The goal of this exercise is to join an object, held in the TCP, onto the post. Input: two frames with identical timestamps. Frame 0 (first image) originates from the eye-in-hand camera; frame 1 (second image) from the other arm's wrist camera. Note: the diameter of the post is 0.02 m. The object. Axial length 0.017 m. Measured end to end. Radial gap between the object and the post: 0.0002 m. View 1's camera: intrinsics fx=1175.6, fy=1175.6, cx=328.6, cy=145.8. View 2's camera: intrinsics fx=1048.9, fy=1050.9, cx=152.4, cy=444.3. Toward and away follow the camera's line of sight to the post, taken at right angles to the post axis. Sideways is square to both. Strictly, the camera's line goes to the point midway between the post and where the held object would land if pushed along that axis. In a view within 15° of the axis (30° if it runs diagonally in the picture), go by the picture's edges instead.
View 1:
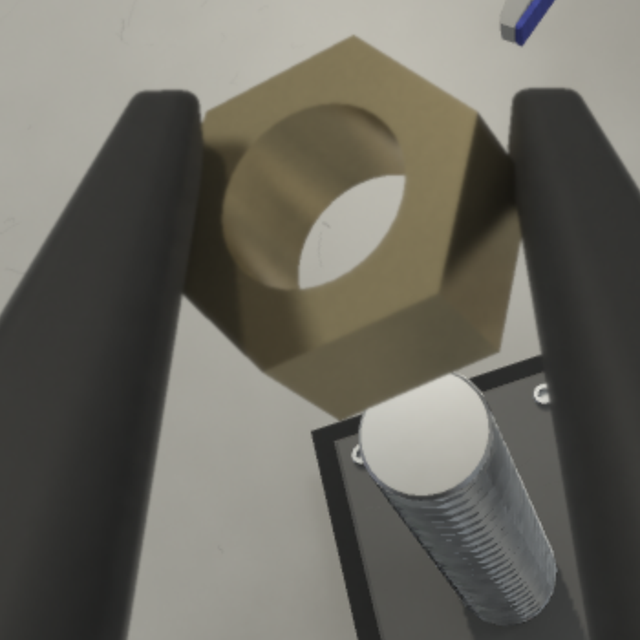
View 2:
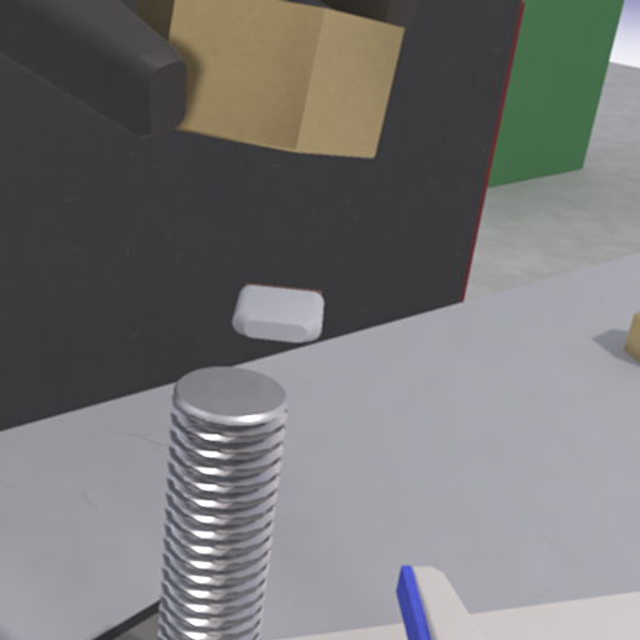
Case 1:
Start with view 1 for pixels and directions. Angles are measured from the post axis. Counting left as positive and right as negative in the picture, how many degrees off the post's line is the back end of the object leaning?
11°

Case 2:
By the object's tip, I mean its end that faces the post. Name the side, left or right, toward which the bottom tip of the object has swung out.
right

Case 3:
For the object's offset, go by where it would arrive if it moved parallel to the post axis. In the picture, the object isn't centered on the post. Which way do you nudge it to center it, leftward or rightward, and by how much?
Leftward, 5 mm

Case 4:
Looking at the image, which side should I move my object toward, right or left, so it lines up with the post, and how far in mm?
Left, 5 mm

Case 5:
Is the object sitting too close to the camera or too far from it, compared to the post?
Too far

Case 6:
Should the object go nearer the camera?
Yes
